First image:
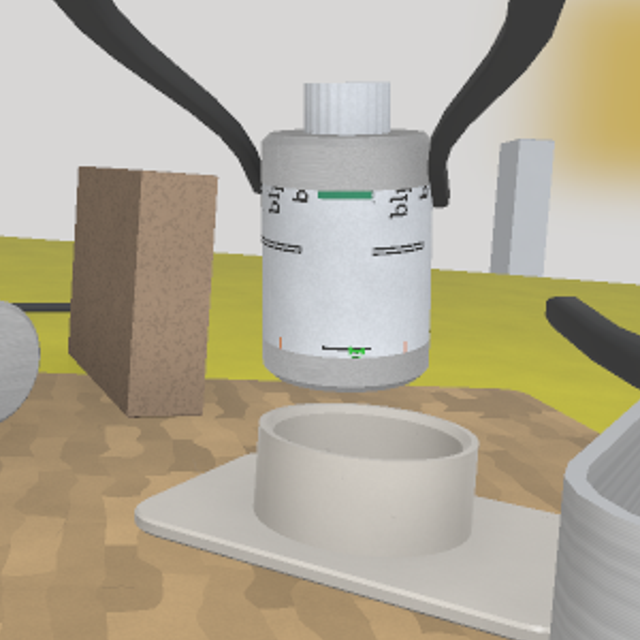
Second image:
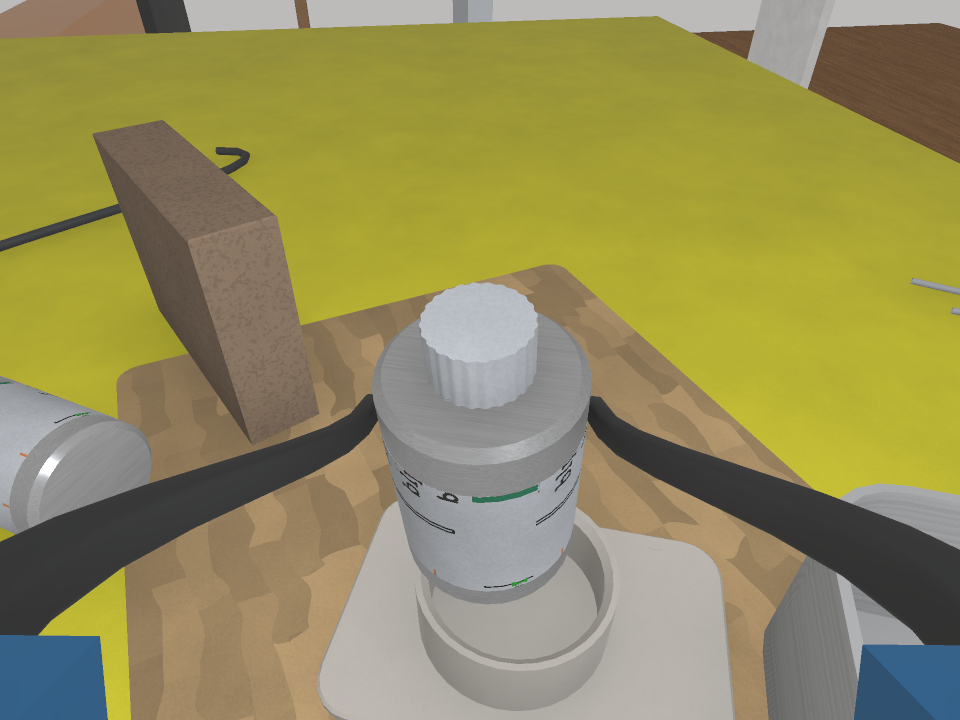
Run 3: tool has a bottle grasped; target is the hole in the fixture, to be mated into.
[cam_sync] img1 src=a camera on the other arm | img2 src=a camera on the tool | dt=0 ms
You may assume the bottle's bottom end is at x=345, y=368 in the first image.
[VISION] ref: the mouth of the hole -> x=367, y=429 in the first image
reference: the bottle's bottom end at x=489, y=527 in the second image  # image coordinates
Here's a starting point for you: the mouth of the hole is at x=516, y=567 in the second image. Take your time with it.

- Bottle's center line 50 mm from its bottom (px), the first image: x=346, y=173
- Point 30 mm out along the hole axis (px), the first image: x=376, y=311
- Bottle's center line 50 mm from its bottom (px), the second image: x=482, y=401
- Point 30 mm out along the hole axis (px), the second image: x=521, y=496
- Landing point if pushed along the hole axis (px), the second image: x=489, y=558
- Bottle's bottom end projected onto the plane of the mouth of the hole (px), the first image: x=341, y=422
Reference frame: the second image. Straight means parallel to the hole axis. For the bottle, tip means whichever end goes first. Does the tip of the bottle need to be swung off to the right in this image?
No.
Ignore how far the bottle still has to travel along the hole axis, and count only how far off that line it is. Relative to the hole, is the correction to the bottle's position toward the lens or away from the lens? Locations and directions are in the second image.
Toward the lens
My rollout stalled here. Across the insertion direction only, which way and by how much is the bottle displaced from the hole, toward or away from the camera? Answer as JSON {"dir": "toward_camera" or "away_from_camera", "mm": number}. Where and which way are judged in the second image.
{"dir": "away_from_camera", "mm": 2.2}
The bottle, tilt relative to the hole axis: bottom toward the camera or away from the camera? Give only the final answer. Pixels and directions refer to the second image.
Away
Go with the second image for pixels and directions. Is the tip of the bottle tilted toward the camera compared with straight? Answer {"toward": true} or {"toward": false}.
{"toward": false}
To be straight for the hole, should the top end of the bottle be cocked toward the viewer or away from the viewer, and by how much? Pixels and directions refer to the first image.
Away from the viewer, 6°
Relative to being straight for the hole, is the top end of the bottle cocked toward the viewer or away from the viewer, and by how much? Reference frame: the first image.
Toward the viewer, 6°
